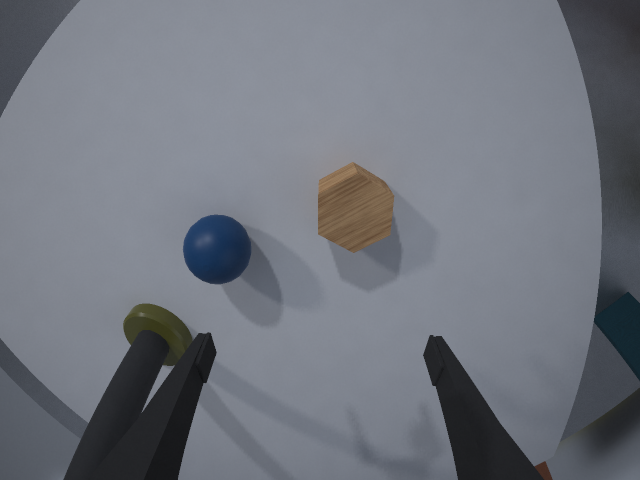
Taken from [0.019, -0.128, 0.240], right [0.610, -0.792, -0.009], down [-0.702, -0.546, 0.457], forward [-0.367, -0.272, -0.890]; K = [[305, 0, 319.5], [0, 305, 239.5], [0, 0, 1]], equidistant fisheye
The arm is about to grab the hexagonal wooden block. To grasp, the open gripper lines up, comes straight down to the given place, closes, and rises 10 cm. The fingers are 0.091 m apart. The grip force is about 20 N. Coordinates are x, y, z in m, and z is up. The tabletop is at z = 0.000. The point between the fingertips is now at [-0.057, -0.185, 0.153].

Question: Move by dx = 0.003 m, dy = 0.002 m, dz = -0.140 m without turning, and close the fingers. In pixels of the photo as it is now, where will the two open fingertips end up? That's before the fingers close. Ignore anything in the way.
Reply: [265, 211] and [378, 213]

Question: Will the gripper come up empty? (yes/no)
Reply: yes
